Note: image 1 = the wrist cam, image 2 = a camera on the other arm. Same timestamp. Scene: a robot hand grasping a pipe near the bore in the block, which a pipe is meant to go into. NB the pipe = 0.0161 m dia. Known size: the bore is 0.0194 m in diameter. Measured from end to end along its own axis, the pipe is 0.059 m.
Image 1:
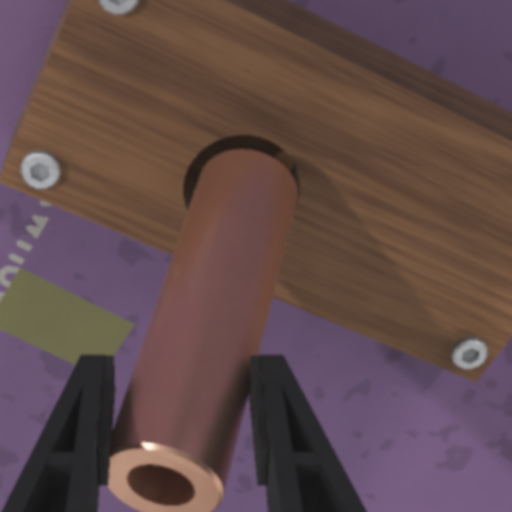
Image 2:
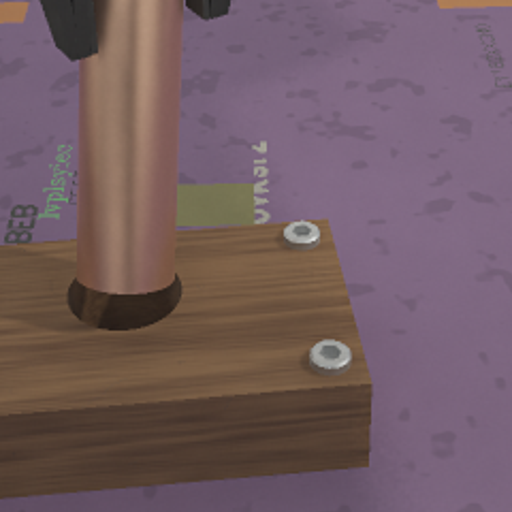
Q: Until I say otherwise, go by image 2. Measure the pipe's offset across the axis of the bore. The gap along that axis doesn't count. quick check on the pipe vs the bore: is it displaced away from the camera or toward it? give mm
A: toward the camera, 3 mm
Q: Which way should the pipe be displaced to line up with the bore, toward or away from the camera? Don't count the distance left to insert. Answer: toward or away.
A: away
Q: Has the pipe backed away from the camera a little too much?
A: No
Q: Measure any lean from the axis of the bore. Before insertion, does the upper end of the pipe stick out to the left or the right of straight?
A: right
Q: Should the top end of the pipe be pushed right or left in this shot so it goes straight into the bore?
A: Left.
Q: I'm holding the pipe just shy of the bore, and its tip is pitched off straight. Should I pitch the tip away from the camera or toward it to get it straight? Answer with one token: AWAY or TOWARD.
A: AWAY
